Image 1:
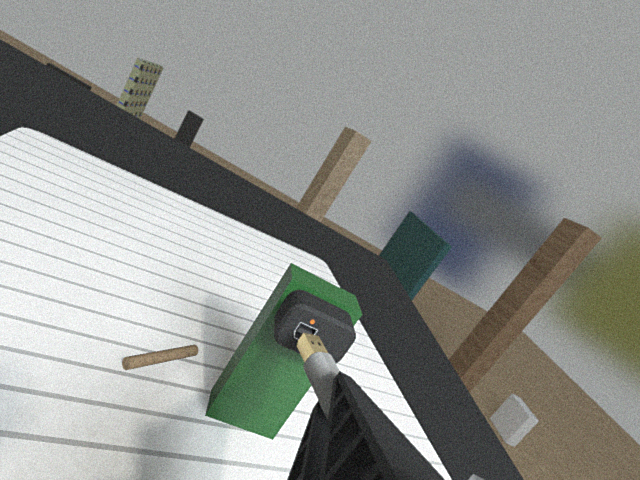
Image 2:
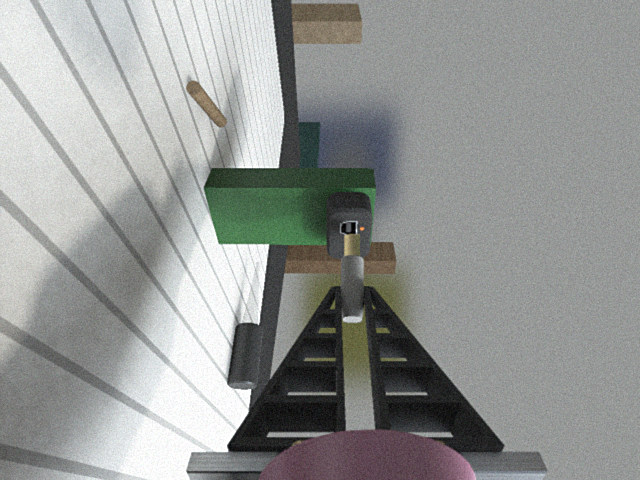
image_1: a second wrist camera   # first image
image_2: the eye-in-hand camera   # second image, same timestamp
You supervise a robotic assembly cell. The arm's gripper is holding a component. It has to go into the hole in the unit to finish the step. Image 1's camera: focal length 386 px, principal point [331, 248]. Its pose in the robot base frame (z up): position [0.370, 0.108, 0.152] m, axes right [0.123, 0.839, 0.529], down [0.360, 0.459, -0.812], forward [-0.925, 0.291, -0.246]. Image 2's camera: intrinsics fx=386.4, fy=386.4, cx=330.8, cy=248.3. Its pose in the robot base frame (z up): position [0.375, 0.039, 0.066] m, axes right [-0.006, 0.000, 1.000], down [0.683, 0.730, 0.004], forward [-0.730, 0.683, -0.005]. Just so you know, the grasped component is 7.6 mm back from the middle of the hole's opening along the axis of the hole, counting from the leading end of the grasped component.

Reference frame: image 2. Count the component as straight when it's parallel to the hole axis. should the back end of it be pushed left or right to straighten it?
right
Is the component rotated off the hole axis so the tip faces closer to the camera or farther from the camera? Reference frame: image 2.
closer
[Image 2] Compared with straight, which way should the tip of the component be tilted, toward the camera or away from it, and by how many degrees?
Away from the camera, 20.4°
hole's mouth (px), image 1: [304, 333]
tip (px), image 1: [306, 340]
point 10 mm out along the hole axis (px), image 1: [305, 346]
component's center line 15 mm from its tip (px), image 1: [320, 367]
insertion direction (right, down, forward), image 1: [-0.12, -0.36, 0.92]
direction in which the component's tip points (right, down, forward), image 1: [-0.40, -0.51, 0.76]
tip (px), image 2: [351, 237]
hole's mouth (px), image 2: [348, 228]
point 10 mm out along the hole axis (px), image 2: [349, 241]
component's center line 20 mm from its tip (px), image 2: [352, 275]
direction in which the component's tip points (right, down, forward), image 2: [0.02, -0.90, 0.44]
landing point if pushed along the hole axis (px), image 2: [351, 227]
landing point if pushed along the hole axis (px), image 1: [305, 330]
